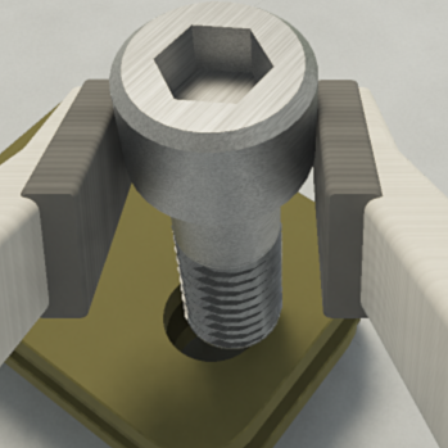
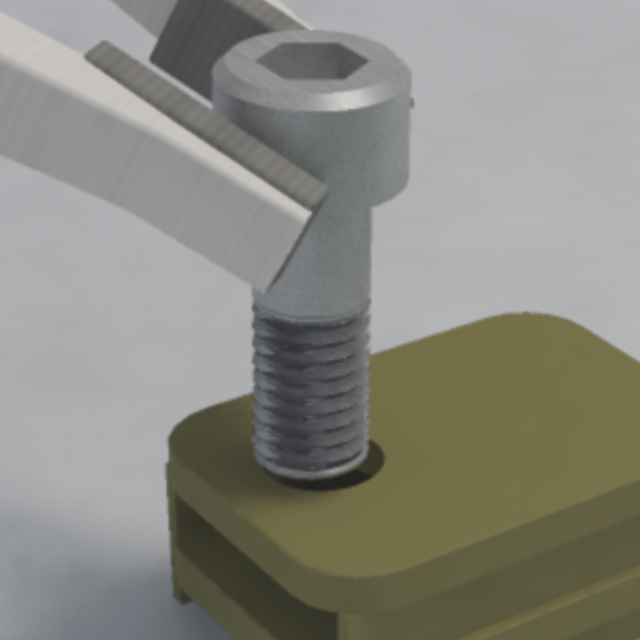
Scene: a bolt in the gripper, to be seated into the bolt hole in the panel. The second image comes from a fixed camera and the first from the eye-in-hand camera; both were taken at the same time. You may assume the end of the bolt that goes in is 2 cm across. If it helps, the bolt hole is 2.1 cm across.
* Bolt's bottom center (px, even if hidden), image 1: (233, 307)
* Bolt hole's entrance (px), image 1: (213, 314)
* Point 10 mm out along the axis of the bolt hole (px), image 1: (211, 290)
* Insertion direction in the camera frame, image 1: [-0.01, 0.63, 0.77]
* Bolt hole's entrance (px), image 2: (323, 459)
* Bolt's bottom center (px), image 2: (310, 451)
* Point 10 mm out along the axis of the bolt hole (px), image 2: (322, 408)
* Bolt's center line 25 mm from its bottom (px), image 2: (311, 320)
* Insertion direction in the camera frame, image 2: [-0.03, 0.89, 0.46]
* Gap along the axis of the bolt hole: 3.9 mm
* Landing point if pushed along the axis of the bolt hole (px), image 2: (311, 471)
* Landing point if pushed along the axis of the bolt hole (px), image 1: (234, 317)

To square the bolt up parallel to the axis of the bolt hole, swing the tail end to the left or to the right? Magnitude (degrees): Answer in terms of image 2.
2 degrees left

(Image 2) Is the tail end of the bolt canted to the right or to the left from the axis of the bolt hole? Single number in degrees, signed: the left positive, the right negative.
-2

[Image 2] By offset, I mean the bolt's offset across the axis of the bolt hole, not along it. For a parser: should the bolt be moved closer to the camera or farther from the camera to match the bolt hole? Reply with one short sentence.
It should be moved farther from the camera.

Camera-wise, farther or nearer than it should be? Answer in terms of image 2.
Nearer

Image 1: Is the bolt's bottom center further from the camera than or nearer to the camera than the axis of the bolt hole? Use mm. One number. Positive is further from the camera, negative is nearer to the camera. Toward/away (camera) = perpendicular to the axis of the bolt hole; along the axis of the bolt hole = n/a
-1.0
